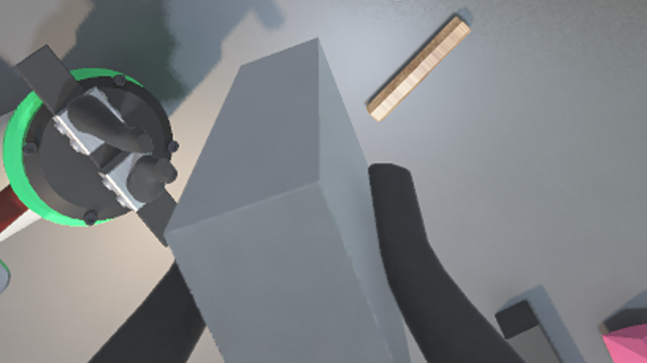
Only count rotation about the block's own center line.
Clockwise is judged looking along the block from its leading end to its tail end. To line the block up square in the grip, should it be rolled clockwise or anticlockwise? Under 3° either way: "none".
anticlockwise
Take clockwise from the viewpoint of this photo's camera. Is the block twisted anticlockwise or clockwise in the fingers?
anticlockwise
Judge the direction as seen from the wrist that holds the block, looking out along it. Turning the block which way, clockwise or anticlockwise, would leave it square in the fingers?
clockwise
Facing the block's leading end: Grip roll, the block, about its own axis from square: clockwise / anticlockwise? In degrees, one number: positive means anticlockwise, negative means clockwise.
-21
